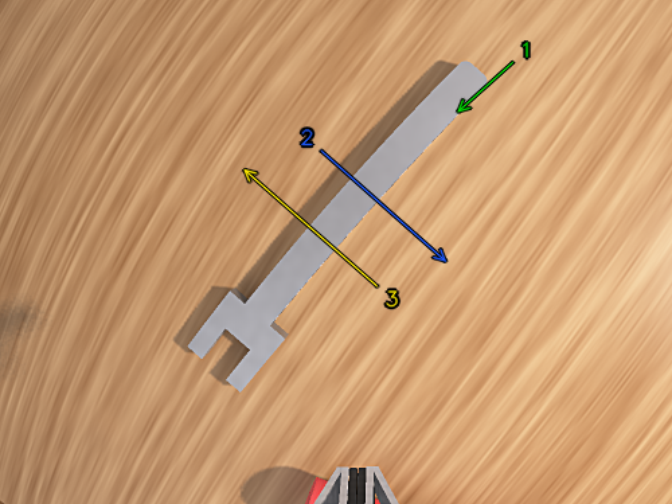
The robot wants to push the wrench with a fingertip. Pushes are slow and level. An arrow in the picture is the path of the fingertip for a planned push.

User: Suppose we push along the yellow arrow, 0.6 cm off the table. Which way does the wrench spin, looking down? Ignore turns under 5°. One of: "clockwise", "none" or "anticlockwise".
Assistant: clockwise
